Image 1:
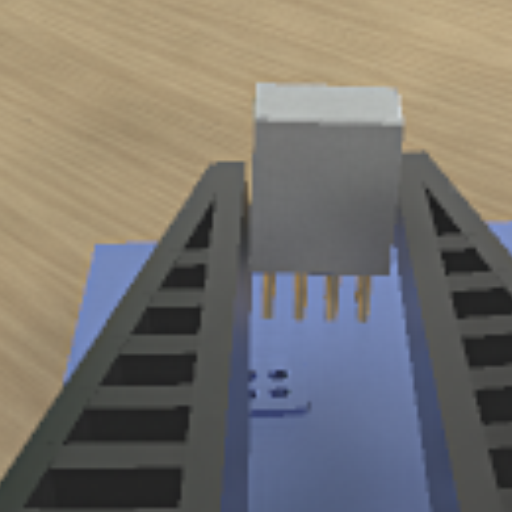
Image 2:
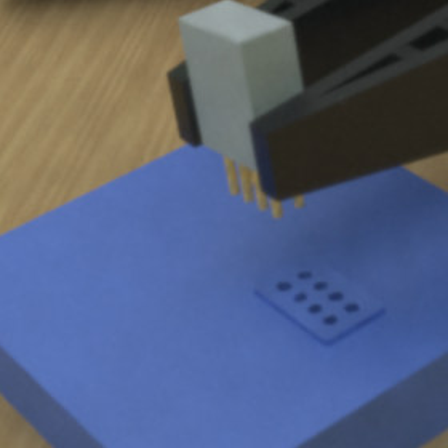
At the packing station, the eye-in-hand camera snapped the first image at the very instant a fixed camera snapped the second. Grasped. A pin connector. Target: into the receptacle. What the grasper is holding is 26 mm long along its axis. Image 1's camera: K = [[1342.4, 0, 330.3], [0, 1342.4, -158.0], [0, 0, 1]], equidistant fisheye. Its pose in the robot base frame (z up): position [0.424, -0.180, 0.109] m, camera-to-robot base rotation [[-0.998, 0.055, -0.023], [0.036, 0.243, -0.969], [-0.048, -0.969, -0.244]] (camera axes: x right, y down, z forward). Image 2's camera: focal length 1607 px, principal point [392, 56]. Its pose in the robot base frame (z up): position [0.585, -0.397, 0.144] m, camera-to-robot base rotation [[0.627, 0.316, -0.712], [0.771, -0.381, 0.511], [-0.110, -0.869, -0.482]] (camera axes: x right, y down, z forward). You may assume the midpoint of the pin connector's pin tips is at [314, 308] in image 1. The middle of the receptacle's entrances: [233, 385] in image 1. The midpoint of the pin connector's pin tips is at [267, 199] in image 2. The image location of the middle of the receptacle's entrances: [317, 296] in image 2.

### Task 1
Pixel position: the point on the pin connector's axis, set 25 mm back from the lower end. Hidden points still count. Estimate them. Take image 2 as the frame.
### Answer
[235, 29]
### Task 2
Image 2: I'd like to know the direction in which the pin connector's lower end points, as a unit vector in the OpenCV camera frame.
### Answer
[0.14, 0.91, 0.38]
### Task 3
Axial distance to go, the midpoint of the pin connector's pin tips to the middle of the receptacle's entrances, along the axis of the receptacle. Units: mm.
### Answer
10.8 mm
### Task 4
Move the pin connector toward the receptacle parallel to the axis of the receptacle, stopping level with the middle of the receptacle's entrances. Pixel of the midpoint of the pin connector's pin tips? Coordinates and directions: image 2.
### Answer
[278, 263]
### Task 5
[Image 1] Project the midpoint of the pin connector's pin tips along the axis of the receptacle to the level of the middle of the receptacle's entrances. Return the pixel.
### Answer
[319, 384]
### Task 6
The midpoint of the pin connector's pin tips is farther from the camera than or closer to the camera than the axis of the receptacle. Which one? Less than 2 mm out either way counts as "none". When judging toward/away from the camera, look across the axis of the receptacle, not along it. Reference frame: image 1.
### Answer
none
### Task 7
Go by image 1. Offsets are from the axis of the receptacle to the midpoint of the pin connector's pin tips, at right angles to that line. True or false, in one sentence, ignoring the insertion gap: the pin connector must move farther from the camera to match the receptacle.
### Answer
True, it must move farther from the camera.
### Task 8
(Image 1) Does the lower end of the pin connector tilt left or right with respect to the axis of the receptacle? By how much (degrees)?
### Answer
Left, 6 degrees
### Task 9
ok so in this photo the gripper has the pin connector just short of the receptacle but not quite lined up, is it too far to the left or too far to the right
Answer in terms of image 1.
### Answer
too far to the right
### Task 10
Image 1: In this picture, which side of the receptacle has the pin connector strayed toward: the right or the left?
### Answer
It has strayed toward the right.
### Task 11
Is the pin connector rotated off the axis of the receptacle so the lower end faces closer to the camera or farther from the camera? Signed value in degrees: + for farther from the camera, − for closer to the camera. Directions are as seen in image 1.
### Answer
3
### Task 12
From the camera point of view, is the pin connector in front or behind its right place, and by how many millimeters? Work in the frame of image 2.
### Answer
Behind, 9.0 mm
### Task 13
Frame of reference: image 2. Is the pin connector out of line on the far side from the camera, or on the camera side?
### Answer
On the far side from the camera, 9.0 mm.
